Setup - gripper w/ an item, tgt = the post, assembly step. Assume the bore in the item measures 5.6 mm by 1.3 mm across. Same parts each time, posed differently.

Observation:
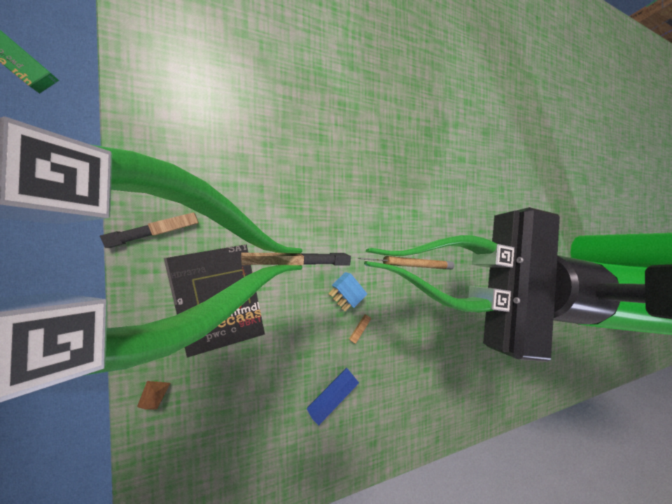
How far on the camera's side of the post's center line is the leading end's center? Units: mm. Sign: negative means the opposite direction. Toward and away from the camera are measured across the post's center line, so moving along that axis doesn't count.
+0.9

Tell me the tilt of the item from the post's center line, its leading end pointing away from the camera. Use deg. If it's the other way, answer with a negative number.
+4

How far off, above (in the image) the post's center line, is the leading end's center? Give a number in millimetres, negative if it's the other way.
-1.2

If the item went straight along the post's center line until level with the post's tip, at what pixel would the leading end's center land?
(359, 259)

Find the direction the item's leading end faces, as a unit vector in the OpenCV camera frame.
[0.91, 0.02, 0.42]

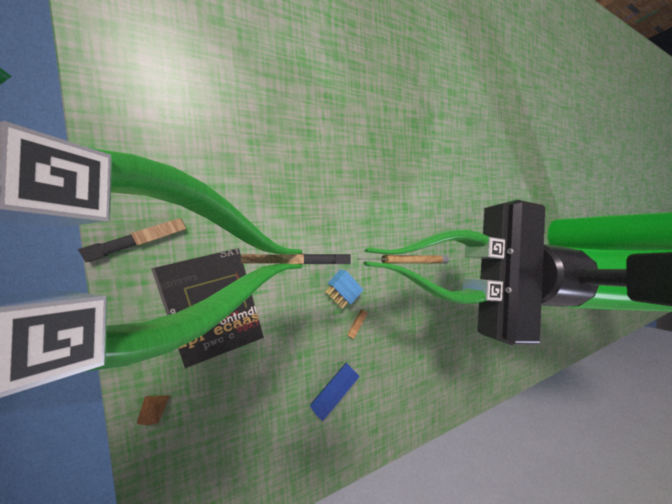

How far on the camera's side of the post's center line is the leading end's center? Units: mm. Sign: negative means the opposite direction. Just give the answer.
0.0

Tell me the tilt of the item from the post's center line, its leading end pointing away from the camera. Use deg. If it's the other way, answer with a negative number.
0

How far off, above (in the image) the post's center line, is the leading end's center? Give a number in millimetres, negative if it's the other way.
0.0

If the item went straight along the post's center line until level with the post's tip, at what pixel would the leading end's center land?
(359, 259)

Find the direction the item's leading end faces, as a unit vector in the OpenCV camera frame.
[0.91, 0.02, 0.42]

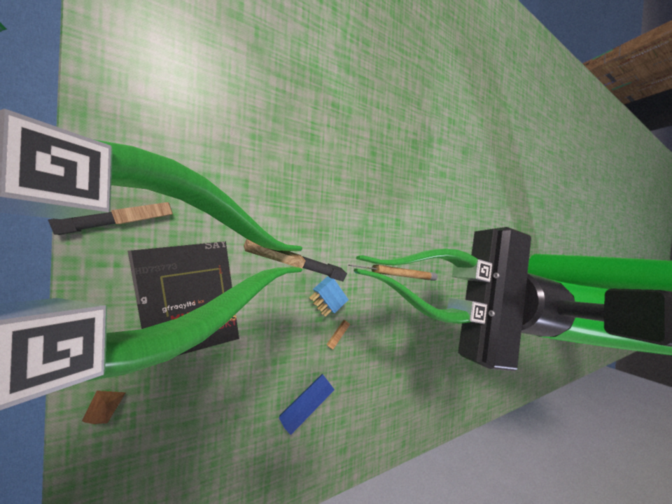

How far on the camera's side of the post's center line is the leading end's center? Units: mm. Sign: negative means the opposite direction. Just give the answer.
-5.4

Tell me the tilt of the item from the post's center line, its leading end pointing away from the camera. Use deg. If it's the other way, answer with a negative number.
+4

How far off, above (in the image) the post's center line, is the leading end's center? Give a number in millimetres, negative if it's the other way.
-7.7

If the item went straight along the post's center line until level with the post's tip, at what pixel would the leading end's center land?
(345, 274)

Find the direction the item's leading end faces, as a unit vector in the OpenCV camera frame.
[0.80, 0.30, 0.52]

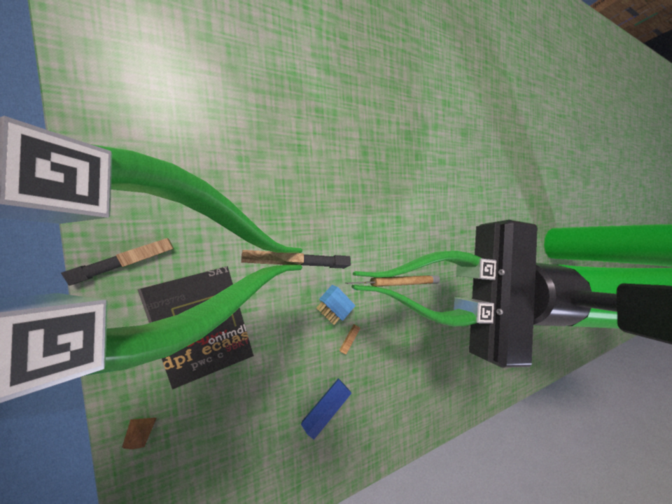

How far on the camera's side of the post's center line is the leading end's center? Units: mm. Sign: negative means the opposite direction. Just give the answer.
+2.8

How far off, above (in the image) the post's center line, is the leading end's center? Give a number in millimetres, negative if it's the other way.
+15.7

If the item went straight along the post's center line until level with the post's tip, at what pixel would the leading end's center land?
(347, 262)

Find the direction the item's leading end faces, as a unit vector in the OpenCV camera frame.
[0.91, 0.07, 0.42]

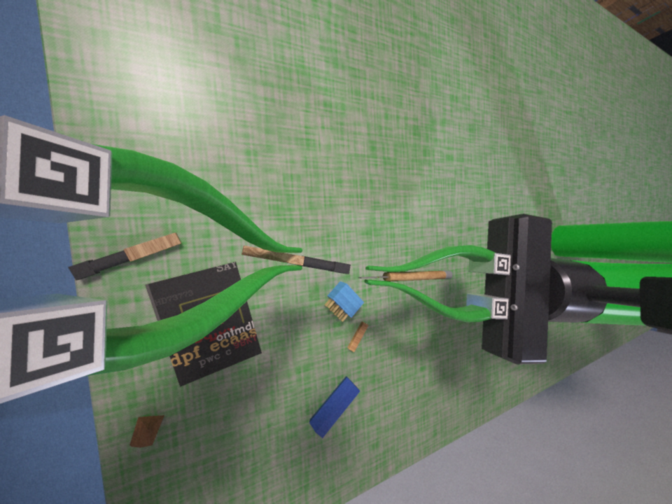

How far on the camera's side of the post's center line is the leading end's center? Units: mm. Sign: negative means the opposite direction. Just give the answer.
-5.5

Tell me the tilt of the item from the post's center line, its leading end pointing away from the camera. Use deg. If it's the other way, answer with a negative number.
+1

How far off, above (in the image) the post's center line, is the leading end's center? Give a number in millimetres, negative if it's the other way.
+6.7

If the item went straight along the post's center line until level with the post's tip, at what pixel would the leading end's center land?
(355, 268)

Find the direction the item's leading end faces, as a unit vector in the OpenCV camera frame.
[0.89, 0.19, 0.41]
